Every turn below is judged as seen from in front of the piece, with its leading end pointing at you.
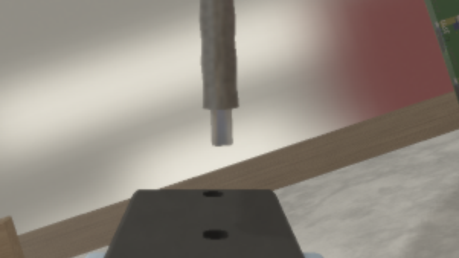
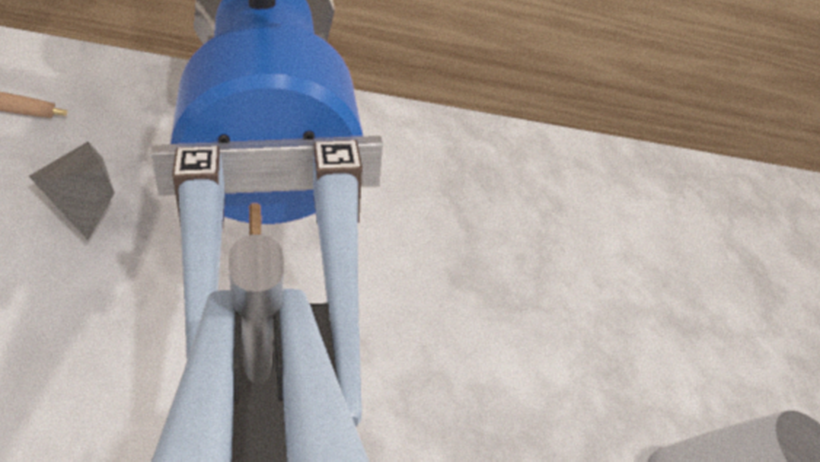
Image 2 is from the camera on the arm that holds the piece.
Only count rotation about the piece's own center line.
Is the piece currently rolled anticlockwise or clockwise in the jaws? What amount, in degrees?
clockwise, 0.7°
